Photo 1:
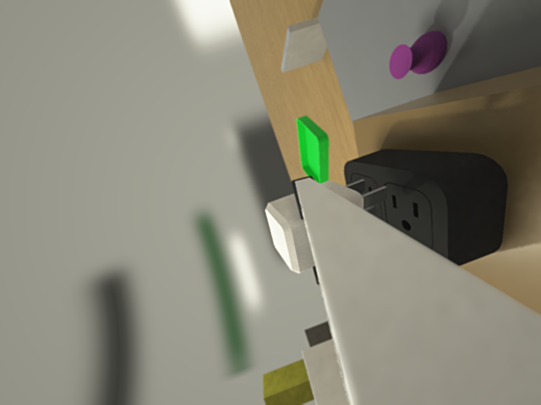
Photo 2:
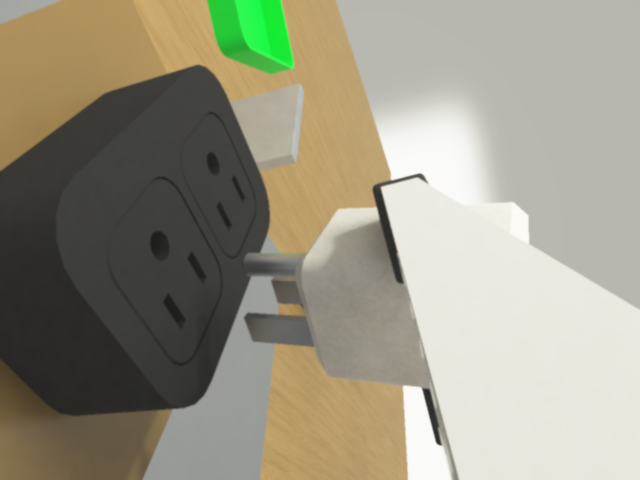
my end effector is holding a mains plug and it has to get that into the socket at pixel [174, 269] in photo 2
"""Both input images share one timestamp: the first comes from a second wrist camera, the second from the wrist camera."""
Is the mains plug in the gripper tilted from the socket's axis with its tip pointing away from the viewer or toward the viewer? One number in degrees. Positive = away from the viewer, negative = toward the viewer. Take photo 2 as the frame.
7
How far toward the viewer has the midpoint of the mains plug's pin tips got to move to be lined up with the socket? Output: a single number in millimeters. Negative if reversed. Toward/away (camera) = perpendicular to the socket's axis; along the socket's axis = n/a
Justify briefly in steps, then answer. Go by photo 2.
Photo 2: tip at (255, 288), socket at (174, 269)
Photo 1: tip at (374, 198), socket at (405, 215)
Let g be the gap along the axis, d the offset away from photo 2's camera, and s the offset downward in photo 2
s ≈ 6.2 mm
In photo 2 it looks 15.3 mm out along the axis: 0.83 g + 0.55 d - 0.02 s = 15.3
In photo 1 it looks -12.5 mm across the axis (down is positive): -0.96 d - 0.29 s = -12.5
Solving: g = 11.2 mm, d = 11.1 mm
Answer: 11.1
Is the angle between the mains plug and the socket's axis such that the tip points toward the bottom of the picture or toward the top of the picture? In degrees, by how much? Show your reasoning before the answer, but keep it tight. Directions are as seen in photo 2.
Tip at (255, 288)
30 mm back along its center line: (396, 293)
If it were straight, that would be at (398, 267)
The difference has a component of 24.3 px toward the bottom of the picture
At about 5.38 px/mm, that's 24.3 / 5.38 = 4.5 mm
Its rear end leans asin(4.5 / 30) = 9° that way, so its tip points toward the top of the picture
Answer: 9 deg up
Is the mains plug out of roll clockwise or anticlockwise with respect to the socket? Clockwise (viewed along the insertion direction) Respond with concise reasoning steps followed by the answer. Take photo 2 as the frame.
Across its tip, its midline runs from (244, 254) to (265, 319)
Matched to the socket, that would run from (242, 257) to (268, 315)
So it's rolled about 7° clockwise
Answer: clockwise
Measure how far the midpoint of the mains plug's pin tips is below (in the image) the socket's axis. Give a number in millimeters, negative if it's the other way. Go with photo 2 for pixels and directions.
6.2
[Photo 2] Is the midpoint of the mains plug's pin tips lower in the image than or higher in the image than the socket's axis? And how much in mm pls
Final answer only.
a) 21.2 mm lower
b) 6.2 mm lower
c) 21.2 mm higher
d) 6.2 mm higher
b
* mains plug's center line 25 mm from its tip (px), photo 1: (331, 216)
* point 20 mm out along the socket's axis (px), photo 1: (367, 229)
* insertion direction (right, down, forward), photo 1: [0.94, -0.33, 0.04]
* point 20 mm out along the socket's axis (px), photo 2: (269, 253)
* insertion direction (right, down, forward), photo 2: [-0.94, 0.16, 0.29]
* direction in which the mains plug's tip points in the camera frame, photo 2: [-0.91, 0.01, 0.40]
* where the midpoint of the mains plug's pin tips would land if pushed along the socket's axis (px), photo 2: (208, 294)
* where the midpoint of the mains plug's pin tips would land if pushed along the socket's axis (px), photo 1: (395, 190)
